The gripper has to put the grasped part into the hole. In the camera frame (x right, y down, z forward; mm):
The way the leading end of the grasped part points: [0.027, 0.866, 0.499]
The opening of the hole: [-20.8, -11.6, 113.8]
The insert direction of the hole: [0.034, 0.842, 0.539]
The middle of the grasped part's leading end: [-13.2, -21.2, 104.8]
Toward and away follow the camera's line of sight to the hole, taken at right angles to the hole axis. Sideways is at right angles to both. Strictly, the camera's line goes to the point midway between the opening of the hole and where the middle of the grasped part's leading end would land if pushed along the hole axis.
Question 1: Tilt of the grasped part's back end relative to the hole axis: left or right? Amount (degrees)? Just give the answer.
Right, 1°
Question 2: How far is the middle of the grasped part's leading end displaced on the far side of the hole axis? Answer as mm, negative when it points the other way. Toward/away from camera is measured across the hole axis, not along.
-3.8
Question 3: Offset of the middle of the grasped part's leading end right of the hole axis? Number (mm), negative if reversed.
7.5
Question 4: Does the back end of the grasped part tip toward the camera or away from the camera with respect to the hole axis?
Away
